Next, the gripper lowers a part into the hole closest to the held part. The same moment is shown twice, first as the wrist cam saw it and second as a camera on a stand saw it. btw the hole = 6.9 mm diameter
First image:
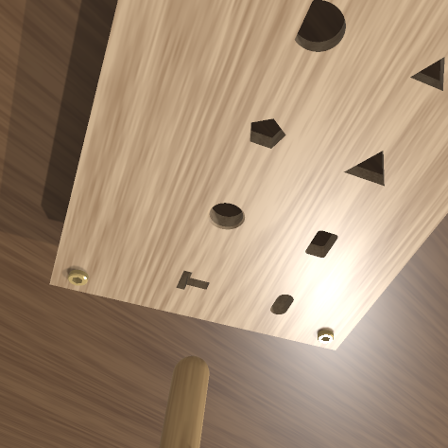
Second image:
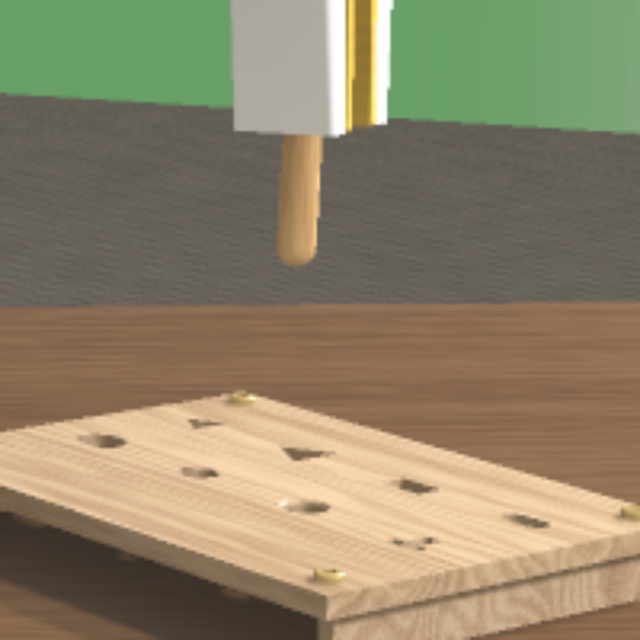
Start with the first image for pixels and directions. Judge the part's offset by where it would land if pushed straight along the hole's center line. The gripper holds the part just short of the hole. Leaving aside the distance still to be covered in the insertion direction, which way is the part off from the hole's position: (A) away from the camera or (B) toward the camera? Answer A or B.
B
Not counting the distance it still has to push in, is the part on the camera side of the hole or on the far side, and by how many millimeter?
On the camera side, 2.6 mm.
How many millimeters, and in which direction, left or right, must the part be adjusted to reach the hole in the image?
2.0 mm, right
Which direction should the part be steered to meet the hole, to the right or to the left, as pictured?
It should be steered to the right.
